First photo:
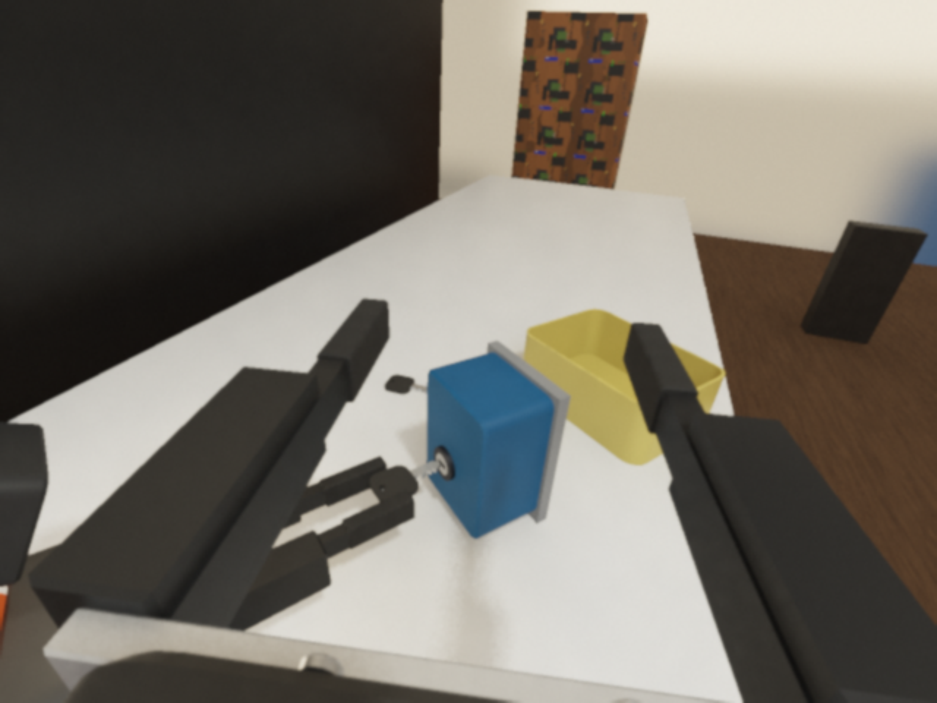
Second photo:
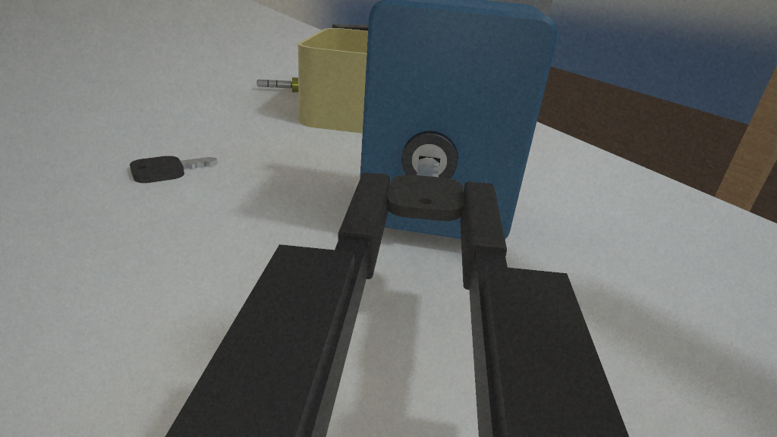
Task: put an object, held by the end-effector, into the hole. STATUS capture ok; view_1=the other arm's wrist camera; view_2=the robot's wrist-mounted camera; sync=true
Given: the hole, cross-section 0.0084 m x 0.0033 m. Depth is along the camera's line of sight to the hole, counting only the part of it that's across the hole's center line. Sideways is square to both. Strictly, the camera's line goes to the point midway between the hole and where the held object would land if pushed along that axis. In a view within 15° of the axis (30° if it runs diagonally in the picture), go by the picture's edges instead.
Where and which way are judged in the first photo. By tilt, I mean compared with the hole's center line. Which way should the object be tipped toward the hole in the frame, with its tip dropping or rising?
dropping
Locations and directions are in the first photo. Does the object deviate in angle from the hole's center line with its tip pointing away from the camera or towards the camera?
Away
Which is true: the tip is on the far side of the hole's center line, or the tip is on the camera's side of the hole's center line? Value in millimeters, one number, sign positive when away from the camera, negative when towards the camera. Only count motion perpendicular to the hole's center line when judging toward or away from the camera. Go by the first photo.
0
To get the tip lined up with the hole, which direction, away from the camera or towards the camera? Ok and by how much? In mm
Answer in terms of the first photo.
0 mm
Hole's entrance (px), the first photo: (441, 464)
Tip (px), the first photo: (439, 464)
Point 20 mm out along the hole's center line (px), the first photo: (412, 475)
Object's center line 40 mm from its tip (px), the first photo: (380, 490)
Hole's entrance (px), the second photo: (429, 160)
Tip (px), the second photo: (429, 161)
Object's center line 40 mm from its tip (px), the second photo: (424, 208)
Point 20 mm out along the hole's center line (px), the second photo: (424, 181)
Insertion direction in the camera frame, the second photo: [0.16, -0.47, 0.87]
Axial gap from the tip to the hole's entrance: 2 mm
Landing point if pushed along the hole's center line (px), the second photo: (429, 159)
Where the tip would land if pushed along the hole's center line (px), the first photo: (441, 463)
